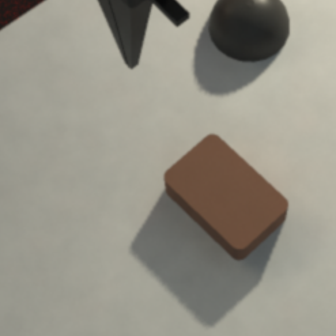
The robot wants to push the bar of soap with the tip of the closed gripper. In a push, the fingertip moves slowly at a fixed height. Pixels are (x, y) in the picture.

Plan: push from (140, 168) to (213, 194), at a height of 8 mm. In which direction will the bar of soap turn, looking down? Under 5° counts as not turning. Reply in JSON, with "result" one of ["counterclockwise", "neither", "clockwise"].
{"result": "neither"}
